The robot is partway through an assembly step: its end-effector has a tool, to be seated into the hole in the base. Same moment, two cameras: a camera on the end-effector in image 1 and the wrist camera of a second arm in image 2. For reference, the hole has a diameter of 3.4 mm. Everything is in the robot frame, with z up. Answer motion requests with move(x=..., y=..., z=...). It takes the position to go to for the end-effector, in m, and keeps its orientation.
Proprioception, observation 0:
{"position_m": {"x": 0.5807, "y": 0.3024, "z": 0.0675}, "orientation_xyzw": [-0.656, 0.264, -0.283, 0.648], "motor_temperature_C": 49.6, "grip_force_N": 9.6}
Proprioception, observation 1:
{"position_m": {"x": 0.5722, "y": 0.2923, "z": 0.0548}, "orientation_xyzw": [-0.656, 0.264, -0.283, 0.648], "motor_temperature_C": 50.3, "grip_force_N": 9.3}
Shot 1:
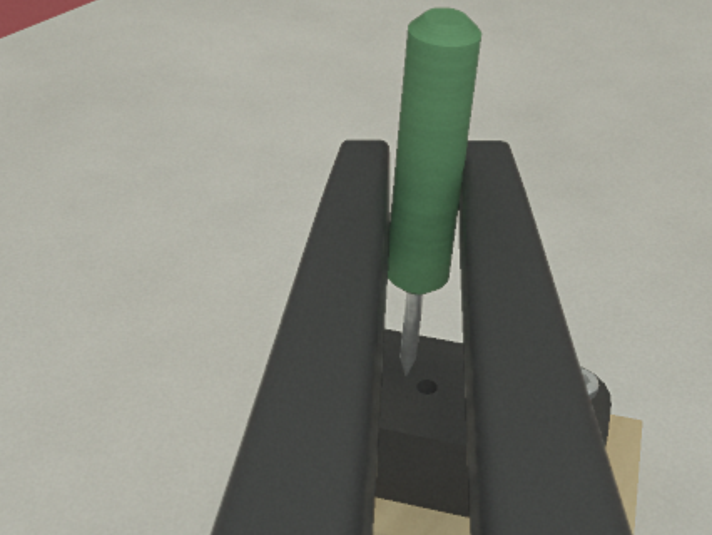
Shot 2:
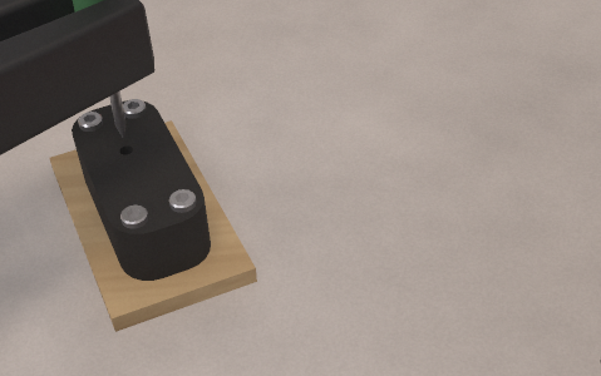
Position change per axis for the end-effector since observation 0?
{"x": -0.0085, "y": -0.0101, "z": -0.0127}
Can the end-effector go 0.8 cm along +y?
move(x=0.5722, y=0.3003, z=0.0548)
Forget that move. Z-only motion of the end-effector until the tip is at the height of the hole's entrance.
move(x=0.5722, y=0.2923, z=0.0537)
